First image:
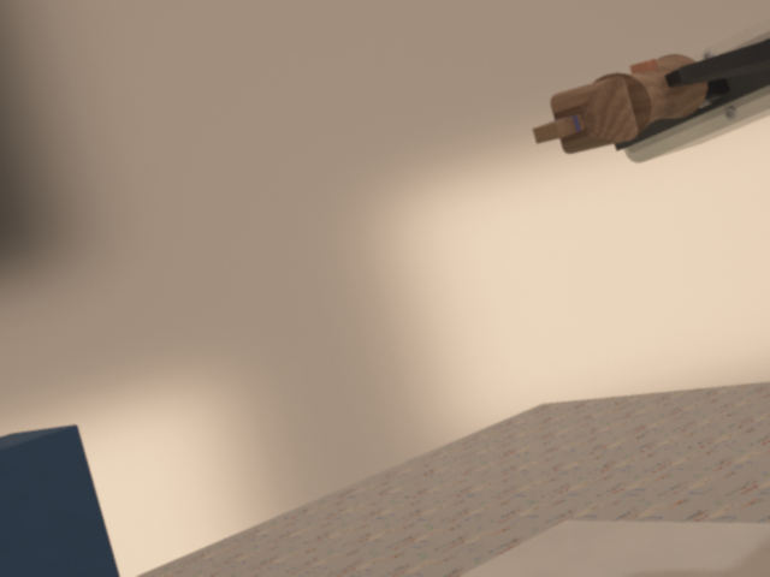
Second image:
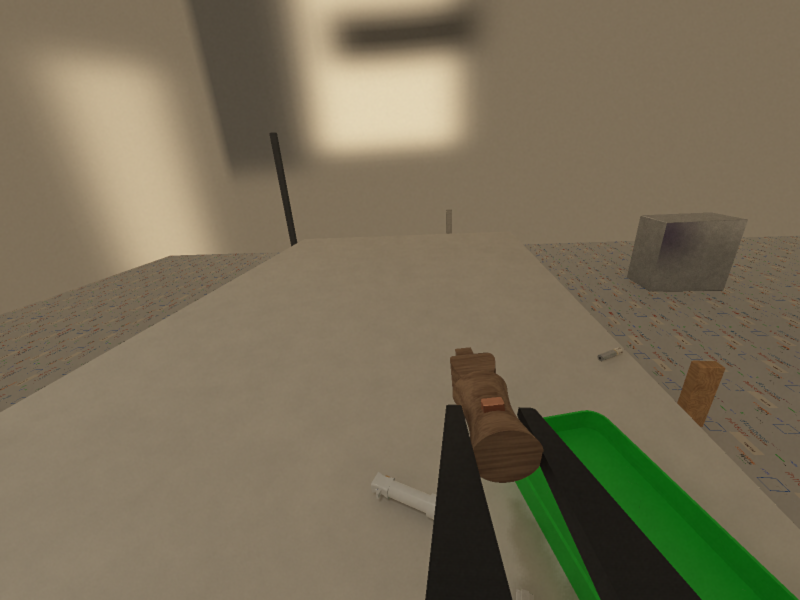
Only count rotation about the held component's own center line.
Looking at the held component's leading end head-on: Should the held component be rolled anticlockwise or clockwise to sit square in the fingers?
anticlockwise

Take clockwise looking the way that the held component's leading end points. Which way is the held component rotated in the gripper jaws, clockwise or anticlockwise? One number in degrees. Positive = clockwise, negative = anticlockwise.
-9

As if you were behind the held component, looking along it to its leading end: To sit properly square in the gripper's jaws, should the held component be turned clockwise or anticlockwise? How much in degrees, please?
9° clockwise

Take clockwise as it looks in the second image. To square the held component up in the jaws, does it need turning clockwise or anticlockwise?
clockwise

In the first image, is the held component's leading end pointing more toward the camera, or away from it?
toward
